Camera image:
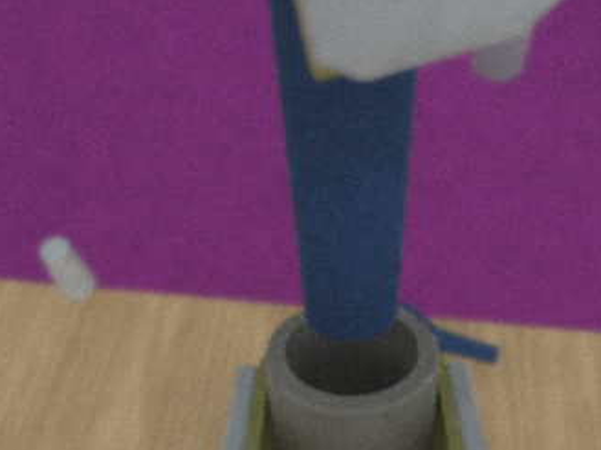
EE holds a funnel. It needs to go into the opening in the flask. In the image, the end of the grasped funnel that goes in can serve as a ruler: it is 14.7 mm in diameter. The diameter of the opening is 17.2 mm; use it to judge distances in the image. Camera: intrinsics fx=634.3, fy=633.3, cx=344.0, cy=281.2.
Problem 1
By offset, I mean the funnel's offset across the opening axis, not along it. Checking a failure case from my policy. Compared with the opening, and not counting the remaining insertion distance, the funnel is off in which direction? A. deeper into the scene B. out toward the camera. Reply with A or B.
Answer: A
